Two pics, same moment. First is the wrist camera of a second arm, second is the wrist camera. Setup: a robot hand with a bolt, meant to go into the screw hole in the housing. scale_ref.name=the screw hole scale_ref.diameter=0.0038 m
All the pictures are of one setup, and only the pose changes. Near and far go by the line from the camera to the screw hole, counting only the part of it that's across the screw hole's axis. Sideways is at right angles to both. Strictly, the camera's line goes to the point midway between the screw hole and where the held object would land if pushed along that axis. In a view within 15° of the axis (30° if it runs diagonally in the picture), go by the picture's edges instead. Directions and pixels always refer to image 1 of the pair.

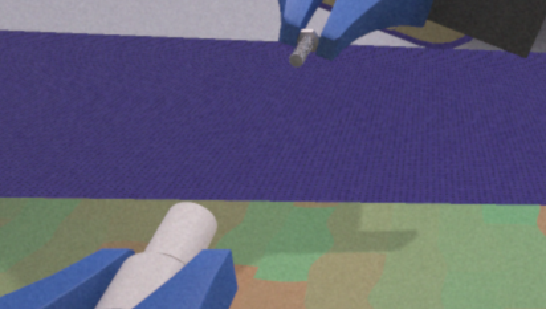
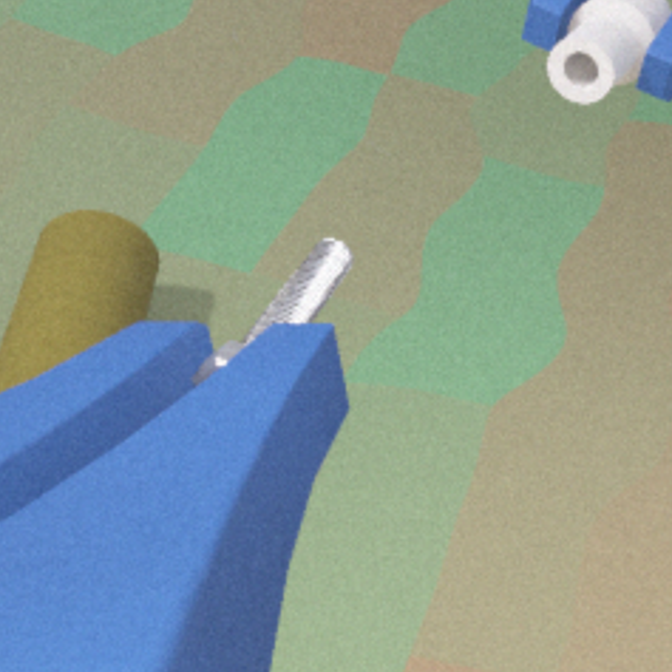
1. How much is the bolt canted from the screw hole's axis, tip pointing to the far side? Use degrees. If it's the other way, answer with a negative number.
-8.8
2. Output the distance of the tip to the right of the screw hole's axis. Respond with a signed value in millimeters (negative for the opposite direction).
2.8
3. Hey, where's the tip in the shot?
[296, 60]

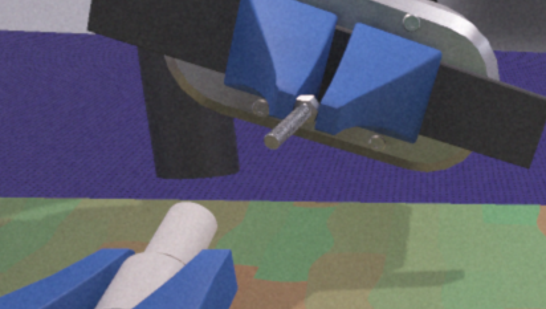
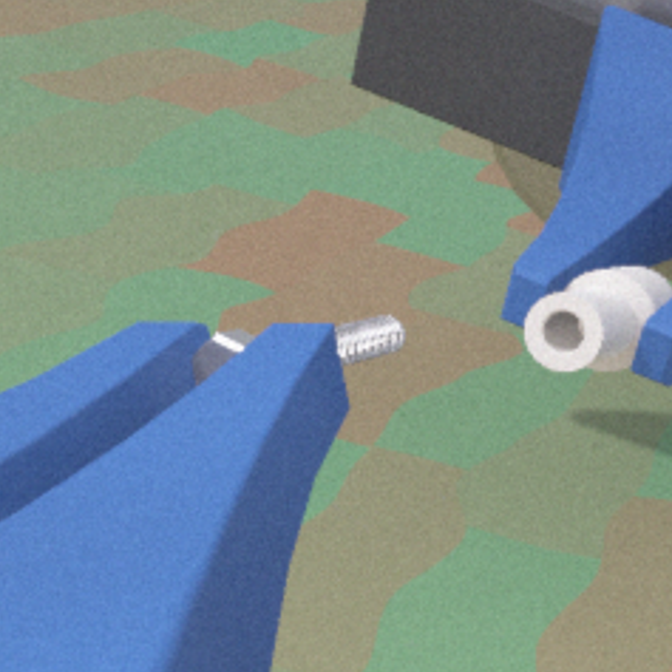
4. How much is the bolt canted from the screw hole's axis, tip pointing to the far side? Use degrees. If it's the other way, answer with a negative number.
-1.3
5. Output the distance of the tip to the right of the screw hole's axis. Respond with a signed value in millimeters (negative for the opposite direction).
5.3
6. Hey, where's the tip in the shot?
[271, 142]
